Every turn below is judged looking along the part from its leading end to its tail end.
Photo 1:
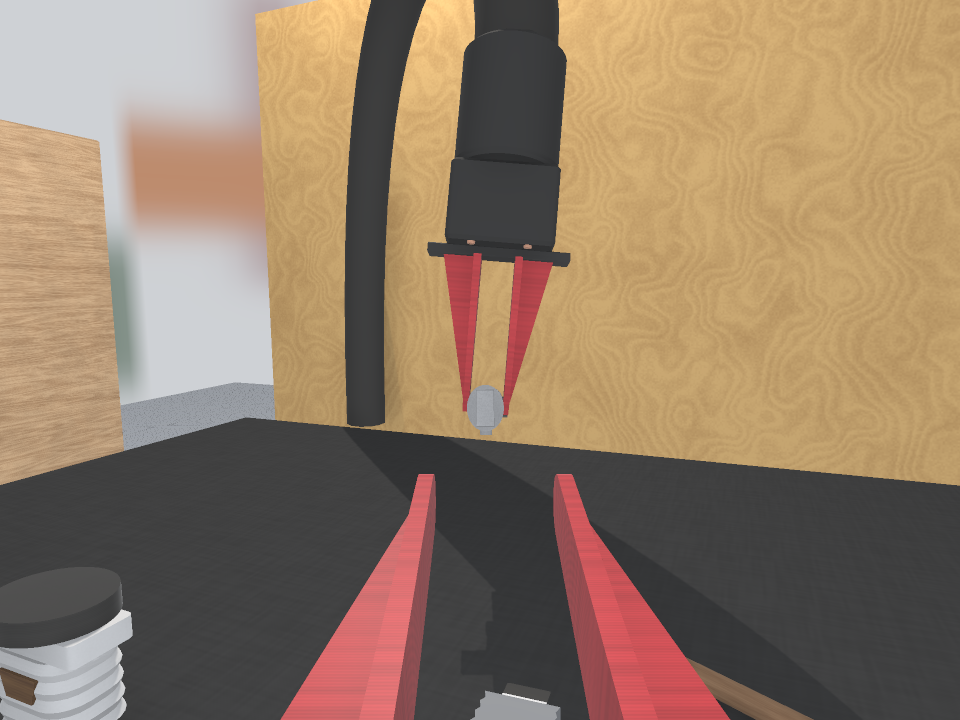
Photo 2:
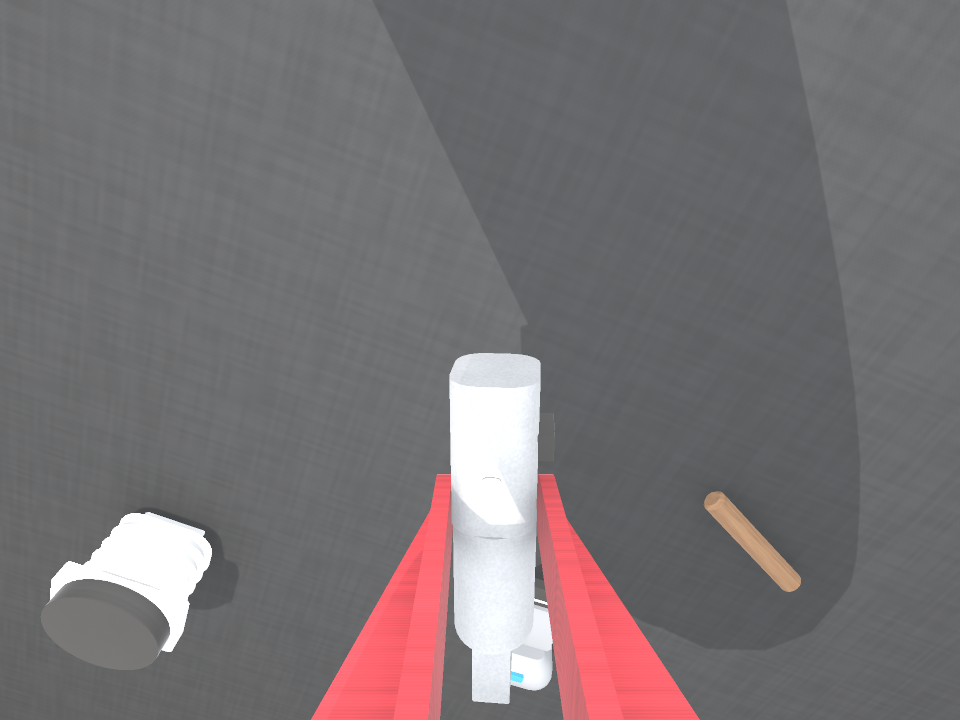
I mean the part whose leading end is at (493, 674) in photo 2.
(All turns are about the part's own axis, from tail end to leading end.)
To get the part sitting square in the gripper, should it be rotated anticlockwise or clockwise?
clockwise
